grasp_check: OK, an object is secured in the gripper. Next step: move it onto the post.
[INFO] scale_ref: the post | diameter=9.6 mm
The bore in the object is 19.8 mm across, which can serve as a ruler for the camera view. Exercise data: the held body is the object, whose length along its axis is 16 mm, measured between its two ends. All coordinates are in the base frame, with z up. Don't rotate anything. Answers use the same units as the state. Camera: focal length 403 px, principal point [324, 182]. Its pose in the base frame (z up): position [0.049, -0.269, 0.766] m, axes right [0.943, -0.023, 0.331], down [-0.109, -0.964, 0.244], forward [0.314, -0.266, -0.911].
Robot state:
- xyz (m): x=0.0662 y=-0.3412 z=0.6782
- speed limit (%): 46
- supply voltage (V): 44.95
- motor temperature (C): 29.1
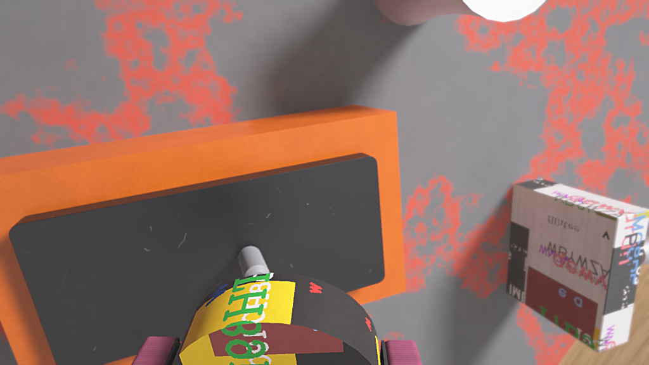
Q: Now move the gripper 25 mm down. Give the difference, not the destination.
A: x=0.0000 y=0.0000 z=-0.0250
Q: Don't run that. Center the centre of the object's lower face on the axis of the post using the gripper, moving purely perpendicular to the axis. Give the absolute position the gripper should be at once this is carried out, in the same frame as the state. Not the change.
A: x=0.0675 y=-0.3451 z=0.6782
